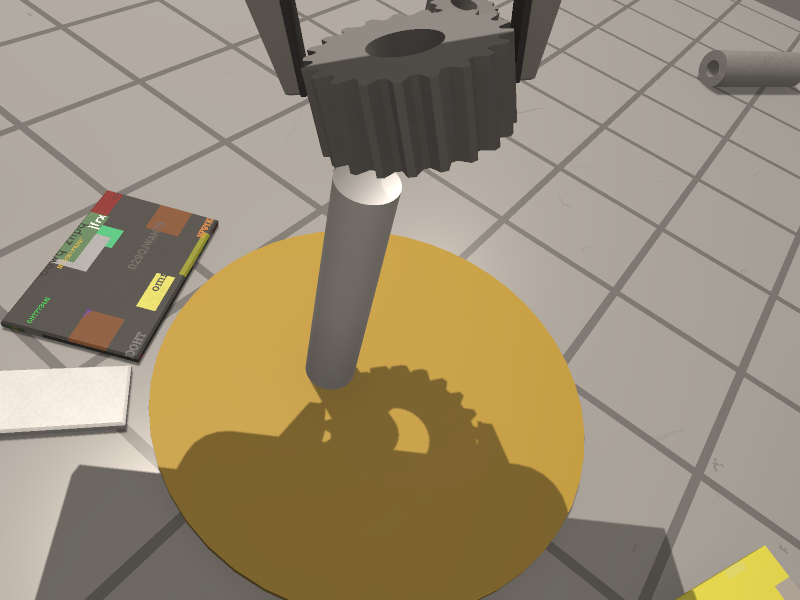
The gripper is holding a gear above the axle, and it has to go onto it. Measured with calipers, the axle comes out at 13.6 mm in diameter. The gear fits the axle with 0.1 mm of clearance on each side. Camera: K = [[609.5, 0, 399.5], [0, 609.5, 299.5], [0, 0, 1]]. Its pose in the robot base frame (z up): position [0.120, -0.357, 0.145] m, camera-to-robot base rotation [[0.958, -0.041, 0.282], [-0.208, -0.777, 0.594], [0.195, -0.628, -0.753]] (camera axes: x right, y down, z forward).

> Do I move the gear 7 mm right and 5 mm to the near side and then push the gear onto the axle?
No. That move goes the wrong way. Swing the gear's tail end 21° right and 8° to the near side, pivoting on its bottom. Shift the gear 7 mm left and 5 mm to the near side. Then push it straight on.
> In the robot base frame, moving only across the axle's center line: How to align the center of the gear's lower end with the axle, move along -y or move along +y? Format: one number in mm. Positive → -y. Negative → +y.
2
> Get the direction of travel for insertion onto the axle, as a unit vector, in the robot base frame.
[0.00, 0.00, -1.00]
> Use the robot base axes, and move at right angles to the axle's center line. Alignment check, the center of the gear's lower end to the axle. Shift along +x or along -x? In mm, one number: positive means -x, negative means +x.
8
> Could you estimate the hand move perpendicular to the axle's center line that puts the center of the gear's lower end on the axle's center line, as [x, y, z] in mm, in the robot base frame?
[-8.2, -2.2, 0.0]
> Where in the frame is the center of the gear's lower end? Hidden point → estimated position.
(417, 129)
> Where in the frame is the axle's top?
(367, 181)
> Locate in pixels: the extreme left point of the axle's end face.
(333, 173)
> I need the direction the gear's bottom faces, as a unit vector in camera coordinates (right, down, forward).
[0.15, 0.76, 0.63]
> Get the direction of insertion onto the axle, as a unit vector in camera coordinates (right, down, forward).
[-0.19, 0.63, 0.75]
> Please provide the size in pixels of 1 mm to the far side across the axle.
3.3
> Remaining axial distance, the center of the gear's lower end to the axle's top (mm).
11 mm
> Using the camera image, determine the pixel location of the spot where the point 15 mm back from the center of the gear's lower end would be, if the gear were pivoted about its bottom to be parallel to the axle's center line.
(436, 54)
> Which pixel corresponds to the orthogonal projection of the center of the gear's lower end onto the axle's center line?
(377, 134)
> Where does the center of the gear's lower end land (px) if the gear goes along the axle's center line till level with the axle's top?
(405, 174)
